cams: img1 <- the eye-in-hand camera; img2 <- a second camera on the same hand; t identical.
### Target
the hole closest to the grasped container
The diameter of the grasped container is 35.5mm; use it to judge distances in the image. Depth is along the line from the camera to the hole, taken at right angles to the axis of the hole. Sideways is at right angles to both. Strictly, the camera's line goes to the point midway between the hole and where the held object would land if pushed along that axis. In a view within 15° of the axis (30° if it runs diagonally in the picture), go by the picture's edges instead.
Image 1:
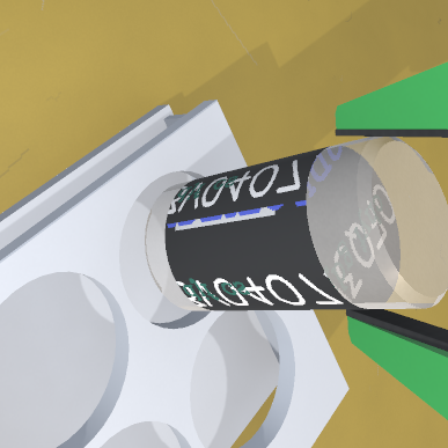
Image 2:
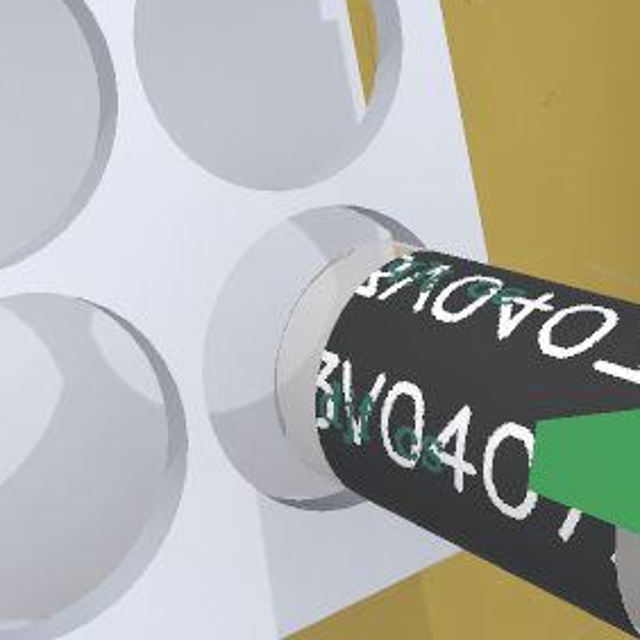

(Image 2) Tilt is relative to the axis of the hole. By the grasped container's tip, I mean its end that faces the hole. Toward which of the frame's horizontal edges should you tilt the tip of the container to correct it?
Toward the bottom edge

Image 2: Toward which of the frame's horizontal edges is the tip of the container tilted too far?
Toward the top edge

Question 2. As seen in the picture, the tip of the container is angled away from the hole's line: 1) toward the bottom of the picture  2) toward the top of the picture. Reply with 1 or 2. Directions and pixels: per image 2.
2

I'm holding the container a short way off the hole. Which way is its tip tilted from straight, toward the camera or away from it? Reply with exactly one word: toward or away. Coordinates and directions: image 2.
toward

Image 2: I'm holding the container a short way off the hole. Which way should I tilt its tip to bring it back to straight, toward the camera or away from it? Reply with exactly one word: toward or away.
away

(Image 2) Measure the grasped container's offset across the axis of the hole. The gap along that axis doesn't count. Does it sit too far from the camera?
Yes.

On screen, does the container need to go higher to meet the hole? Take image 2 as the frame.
No
